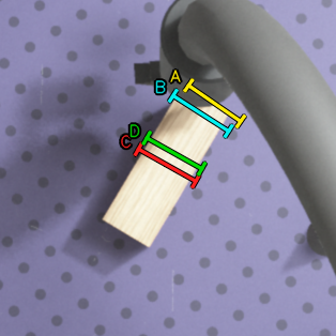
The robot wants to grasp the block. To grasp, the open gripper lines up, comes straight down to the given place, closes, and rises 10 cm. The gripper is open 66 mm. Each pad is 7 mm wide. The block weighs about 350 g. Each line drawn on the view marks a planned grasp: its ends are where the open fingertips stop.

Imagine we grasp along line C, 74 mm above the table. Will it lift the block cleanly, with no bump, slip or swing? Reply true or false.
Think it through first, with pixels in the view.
Open fingertips: [138, 149] and [195, 181]
Way in: clear.
Between the pads: nothing. They close 6 mm short of it.
Answer: false
